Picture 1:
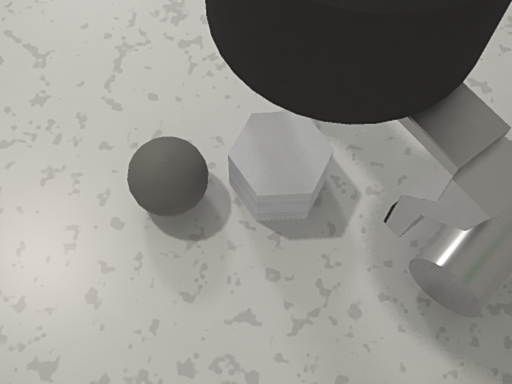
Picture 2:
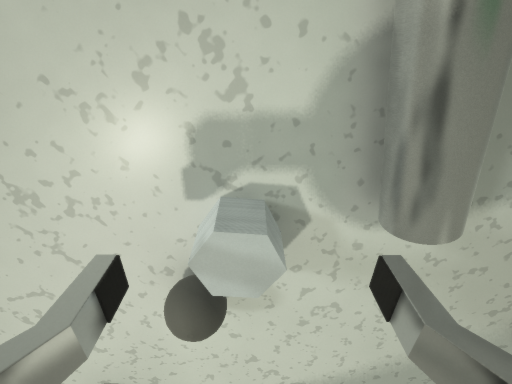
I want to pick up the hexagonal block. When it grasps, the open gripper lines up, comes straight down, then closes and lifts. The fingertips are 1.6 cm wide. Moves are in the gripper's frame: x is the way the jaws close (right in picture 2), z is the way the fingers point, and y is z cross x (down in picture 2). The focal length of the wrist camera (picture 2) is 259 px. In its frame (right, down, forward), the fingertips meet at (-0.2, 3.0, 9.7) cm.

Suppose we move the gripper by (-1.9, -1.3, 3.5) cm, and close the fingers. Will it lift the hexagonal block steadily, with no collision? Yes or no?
No

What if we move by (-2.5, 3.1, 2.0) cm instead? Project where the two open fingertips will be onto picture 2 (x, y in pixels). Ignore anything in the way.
(106, 287) and (294, 287)

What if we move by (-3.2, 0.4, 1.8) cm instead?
(68, 247) and (282, 248)

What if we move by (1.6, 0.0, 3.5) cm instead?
(188, 217) and (376, 218)

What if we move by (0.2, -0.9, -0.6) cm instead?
(115, 266) and (391, 267)
